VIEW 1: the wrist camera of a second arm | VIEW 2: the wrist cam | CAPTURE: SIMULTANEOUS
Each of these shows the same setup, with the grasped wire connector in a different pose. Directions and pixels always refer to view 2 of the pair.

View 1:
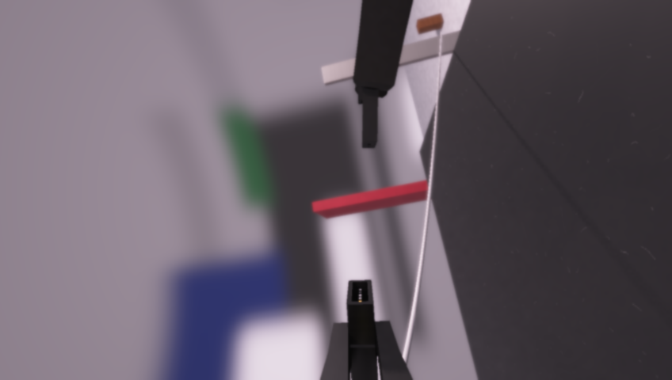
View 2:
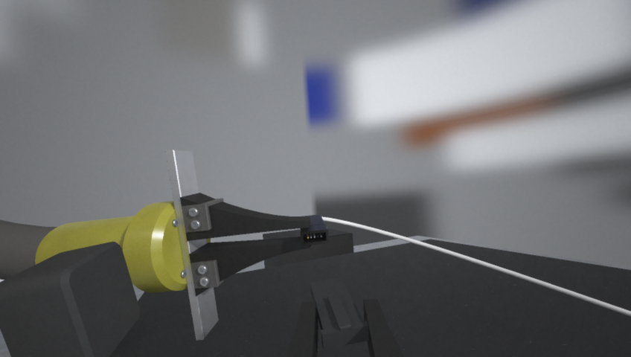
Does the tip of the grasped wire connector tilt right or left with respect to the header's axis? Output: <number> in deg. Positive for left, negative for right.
4
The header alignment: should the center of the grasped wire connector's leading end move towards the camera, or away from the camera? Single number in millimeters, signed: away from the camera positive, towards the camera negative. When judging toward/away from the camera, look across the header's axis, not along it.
-5.7
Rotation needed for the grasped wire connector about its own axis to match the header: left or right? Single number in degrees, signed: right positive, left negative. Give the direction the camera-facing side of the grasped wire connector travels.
0
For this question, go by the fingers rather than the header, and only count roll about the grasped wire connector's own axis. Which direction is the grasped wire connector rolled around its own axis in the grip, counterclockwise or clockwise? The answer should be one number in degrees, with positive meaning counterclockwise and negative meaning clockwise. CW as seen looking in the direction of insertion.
0
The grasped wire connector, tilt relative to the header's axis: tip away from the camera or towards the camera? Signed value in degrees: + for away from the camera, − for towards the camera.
-5
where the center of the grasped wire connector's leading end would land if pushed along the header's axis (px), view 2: [316, 246]
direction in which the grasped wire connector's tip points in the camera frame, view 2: [-0.17, -0.13, 0.98]

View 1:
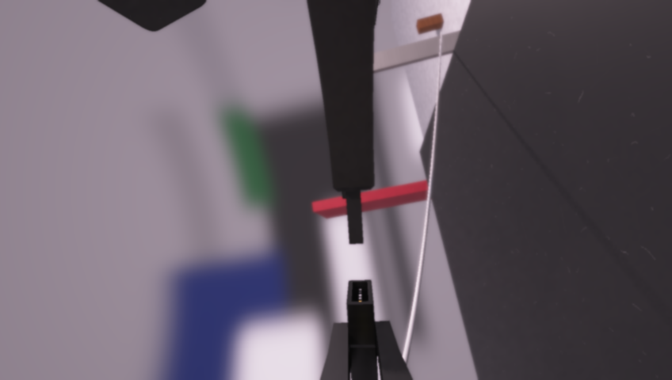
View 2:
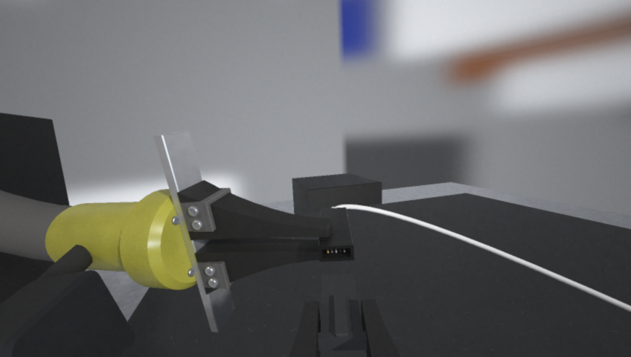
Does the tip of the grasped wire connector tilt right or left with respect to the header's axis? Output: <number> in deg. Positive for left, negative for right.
0
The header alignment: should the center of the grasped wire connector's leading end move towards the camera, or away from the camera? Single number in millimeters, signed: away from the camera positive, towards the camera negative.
0.0
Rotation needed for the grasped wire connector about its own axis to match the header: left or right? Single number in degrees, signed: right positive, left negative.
0
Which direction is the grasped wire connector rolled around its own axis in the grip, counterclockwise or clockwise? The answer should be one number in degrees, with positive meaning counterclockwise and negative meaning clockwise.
0
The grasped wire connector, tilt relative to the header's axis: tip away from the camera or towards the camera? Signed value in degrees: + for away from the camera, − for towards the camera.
0
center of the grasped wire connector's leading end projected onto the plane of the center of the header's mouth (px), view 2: [336, 253]
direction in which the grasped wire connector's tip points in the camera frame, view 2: [0.04, -0.29, 0.96]

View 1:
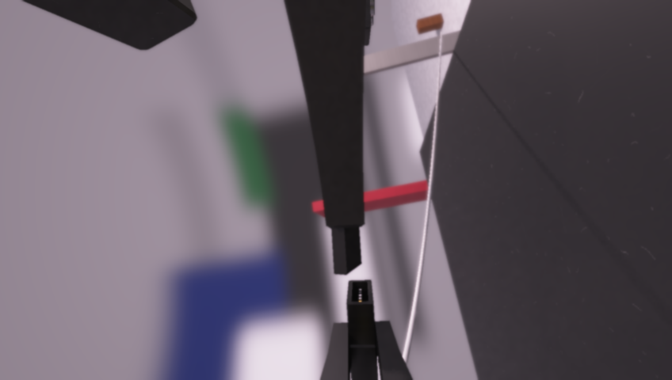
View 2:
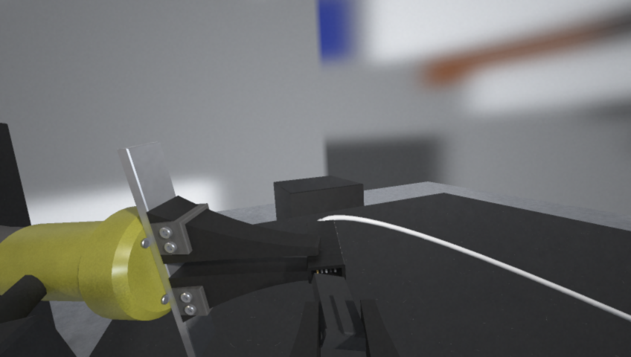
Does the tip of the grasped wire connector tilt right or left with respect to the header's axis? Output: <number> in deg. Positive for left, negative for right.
6
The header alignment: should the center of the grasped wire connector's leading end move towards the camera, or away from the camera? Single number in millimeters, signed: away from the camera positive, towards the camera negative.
3.2
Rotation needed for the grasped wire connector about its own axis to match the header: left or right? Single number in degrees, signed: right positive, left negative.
-21
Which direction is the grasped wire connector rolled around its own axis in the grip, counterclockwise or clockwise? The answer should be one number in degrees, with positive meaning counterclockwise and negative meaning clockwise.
-21
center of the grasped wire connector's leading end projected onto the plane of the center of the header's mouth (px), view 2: [326, 267]
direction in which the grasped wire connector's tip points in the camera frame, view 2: [-0.15, -0.27, 0.95]

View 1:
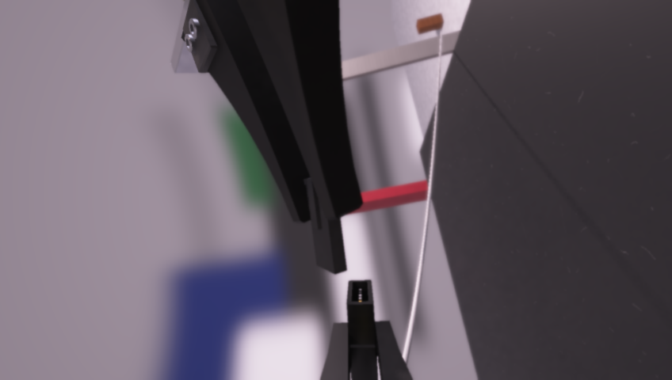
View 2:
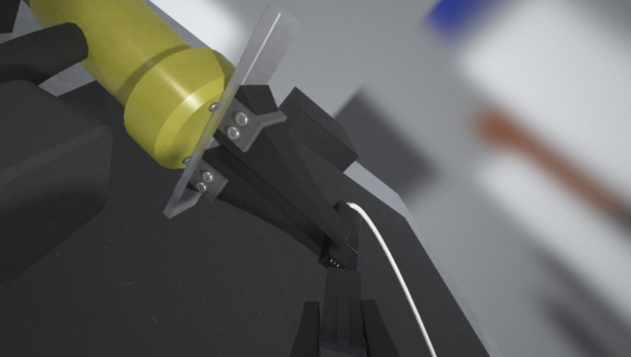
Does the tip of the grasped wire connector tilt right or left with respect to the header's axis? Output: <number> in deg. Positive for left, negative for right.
5
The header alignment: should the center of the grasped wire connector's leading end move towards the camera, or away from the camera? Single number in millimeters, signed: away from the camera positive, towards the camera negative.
8.6
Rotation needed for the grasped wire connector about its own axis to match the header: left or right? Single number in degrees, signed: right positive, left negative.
34
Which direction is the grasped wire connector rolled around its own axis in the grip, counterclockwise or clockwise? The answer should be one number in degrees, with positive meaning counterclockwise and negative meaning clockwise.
-10
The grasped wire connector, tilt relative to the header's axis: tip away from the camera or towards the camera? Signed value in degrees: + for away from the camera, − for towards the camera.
1
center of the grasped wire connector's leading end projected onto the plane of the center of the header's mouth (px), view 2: [345, 256]
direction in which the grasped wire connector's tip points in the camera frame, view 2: [0.12, -0.46, 0.88]
